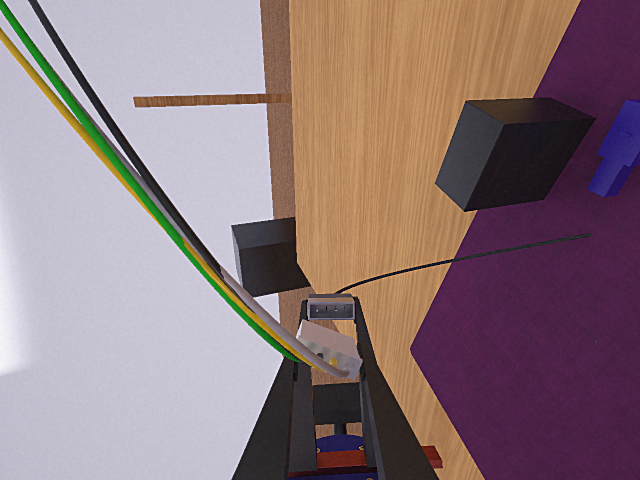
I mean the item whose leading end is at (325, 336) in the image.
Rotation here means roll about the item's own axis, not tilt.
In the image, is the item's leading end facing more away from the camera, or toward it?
away
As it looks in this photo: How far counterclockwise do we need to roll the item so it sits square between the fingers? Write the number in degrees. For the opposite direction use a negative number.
22
